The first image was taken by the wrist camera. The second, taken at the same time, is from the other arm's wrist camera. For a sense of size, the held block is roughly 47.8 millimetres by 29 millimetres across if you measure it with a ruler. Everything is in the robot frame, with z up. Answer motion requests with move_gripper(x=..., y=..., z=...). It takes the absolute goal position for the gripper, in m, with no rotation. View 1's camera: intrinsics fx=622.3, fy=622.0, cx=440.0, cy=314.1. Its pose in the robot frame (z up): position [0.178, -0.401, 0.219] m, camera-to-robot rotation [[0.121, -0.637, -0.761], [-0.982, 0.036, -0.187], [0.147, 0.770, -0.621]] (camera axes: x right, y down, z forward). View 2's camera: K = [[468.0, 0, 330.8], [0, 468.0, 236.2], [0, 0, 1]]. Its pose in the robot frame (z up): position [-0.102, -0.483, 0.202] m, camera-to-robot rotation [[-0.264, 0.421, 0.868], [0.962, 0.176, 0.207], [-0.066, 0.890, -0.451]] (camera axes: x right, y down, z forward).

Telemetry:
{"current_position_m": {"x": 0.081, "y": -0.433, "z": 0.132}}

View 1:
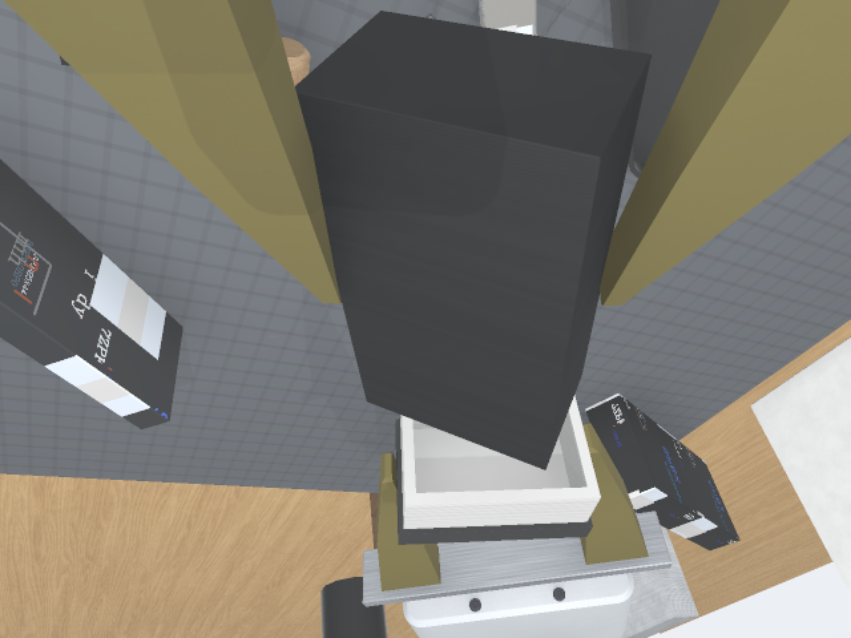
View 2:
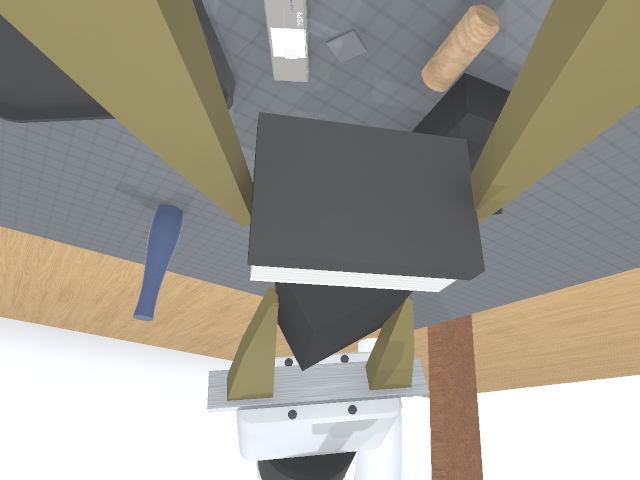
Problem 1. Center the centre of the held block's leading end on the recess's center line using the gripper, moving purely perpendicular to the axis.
move_gripper(x=0.081, y=-0.443, z=0.132)
